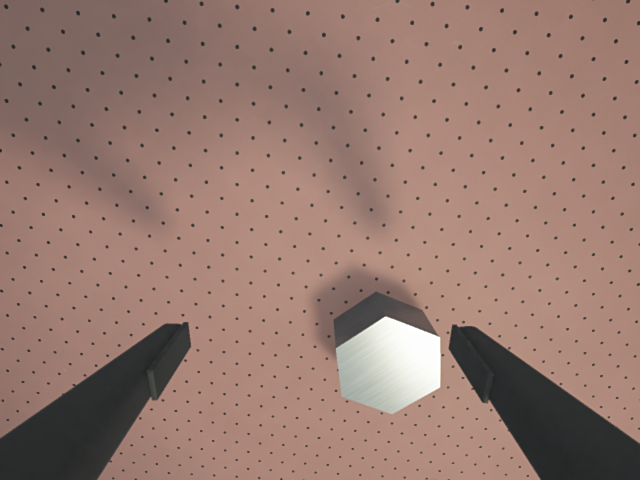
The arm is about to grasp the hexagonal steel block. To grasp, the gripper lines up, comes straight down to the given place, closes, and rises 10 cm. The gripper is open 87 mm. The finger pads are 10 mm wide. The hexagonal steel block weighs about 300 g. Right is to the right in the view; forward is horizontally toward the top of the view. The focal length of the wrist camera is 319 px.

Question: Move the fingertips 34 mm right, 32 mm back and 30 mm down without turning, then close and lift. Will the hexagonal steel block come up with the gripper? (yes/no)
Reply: yes
